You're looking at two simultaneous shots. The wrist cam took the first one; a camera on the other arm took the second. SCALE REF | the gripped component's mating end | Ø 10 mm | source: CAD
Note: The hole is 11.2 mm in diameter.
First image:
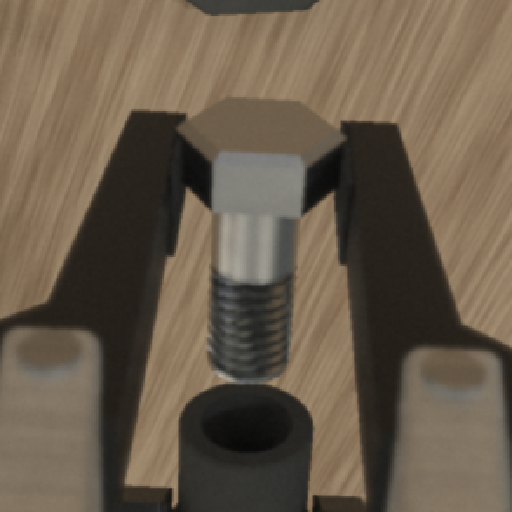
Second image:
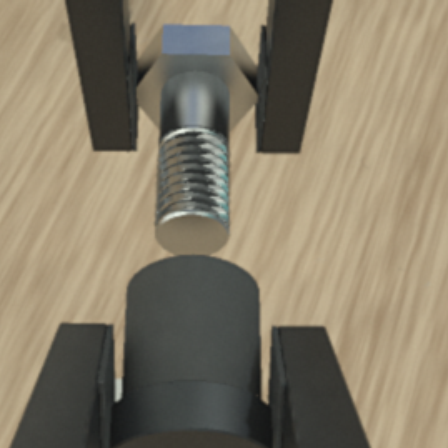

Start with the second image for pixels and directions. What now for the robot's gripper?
It's lined up and straight, so guide it straight in.
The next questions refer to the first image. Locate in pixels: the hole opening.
[246, 421]
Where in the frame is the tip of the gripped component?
[247, 360]
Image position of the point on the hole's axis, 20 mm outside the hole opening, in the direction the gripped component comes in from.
[253, 284]
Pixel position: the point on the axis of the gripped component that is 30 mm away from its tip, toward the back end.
[261, 130]
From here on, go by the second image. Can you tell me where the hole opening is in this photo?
[193, 292]
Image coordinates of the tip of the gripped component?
[192, 236]
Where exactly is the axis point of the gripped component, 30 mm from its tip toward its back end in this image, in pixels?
[196, 67]
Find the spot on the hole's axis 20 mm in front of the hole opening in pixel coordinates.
[194, 168]
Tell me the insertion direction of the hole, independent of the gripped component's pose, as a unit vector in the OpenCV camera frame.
[-0.01, 0.88, -0.48]
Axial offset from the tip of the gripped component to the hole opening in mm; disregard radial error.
9.0 mm
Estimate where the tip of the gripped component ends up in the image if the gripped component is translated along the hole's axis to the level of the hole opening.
[191, 294]
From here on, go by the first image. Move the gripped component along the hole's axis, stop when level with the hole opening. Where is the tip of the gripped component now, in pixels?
[244, 419]
